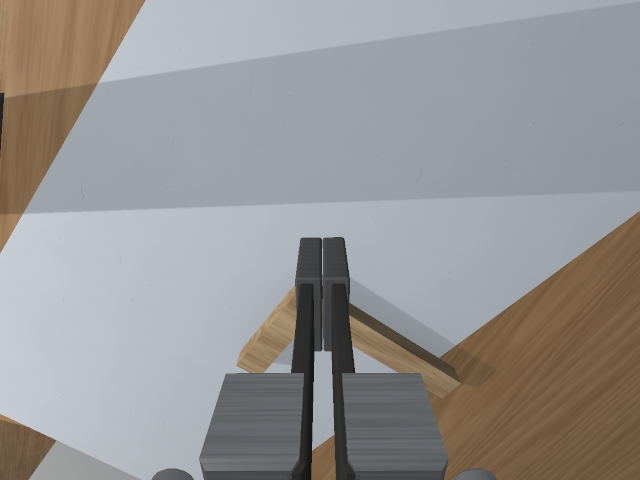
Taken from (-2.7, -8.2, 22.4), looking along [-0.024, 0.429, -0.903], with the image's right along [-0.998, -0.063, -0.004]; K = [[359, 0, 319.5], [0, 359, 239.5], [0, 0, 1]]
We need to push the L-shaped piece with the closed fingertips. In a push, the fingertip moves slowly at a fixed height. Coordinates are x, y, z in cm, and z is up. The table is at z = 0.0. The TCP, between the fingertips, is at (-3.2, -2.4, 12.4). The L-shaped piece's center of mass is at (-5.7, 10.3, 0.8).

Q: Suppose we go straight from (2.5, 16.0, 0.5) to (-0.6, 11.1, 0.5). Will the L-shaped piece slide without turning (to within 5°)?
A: No.
